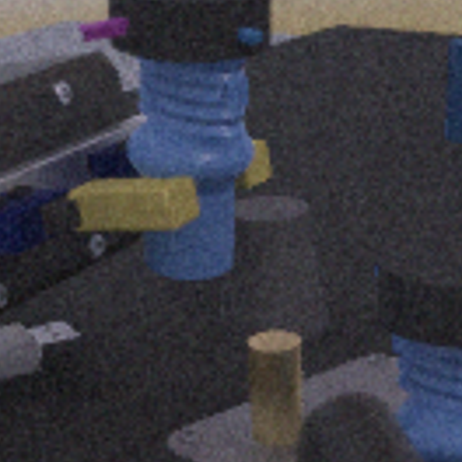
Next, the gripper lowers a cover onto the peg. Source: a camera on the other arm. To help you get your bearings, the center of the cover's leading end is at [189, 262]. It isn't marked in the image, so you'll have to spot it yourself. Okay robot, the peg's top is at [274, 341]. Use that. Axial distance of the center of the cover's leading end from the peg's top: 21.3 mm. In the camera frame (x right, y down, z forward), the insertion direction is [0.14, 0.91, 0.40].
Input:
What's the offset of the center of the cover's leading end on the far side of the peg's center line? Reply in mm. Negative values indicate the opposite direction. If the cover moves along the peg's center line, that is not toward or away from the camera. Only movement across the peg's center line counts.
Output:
-9.0

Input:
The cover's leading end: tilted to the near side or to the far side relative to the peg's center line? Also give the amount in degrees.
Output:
5 deg to the far side

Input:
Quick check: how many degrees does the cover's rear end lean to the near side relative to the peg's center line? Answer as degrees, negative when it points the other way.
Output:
5

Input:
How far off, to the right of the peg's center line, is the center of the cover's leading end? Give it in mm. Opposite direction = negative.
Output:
-16.2

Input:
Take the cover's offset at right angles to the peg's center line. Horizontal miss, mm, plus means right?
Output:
-16.2 mm

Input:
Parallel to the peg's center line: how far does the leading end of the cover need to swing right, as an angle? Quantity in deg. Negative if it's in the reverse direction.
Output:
5

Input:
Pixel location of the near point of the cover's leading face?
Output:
[189, 280]

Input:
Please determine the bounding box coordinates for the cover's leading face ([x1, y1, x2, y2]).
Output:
[145, 245, 232, 280]

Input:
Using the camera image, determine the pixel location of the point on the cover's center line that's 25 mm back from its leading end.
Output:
[190, 142]

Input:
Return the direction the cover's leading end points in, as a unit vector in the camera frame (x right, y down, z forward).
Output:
[0.07, 0.87, 0.49]

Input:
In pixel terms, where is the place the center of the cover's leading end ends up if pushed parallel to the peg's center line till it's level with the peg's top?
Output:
[196, 362]

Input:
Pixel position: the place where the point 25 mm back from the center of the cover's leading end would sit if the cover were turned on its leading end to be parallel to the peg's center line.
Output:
[179, 139]
